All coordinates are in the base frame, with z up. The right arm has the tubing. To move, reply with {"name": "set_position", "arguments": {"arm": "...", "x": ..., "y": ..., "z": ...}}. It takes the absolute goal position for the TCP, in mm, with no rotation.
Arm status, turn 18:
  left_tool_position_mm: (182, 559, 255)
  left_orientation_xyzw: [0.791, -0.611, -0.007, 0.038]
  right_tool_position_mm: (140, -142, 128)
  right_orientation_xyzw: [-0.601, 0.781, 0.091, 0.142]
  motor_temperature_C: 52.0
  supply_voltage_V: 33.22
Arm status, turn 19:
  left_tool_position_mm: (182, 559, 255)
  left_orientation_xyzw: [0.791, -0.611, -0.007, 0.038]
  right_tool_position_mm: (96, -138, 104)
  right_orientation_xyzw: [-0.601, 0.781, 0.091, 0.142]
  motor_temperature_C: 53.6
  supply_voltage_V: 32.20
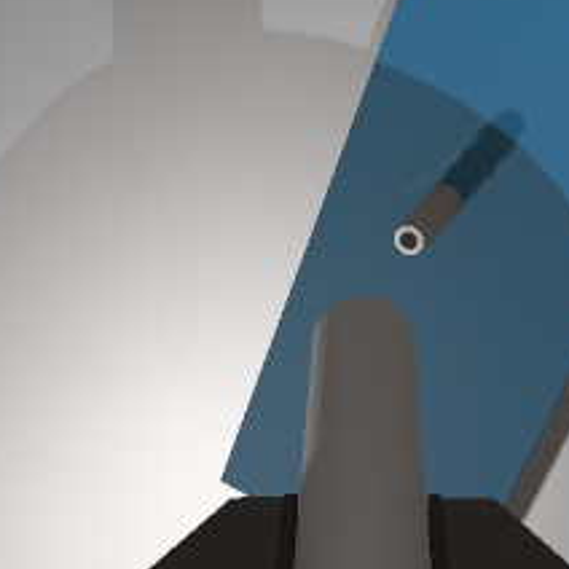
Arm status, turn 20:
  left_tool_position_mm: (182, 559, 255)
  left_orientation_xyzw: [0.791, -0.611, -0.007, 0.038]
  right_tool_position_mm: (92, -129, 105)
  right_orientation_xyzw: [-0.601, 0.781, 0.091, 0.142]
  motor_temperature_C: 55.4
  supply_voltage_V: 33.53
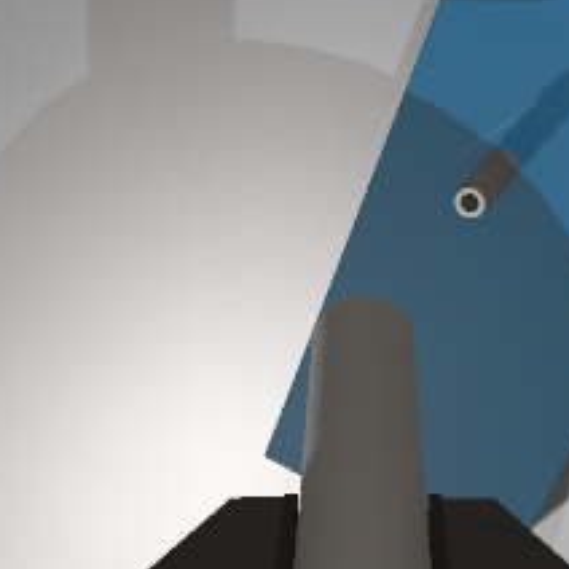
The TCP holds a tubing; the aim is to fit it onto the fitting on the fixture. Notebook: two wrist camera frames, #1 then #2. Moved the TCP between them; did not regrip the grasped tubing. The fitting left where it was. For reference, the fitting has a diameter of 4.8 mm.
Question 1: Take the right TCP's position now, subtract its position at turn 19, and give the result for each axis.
(-4, 9, 1)
